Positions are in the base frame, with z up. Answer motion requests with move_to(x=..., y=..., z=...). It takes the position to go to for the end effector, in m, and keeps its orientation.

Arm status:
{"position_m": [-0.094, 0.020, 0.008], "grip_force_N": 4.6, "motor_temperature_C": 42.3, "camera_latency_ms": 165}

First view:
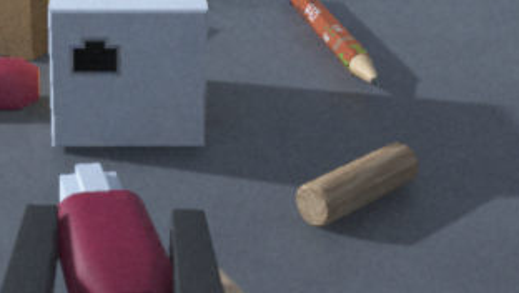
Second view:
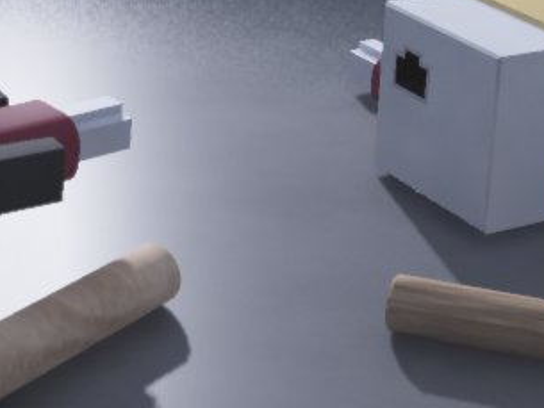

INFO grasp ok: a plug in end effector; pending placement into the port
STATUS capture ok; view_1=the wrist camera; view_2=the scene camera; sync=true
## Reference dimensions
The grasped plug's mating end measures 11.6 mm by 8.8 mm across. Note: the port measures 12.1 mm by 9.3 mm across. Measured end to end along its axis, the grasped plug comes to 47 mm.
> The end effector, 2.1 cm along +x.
move_to(x=-0.073, y=0.020, z=0.008)
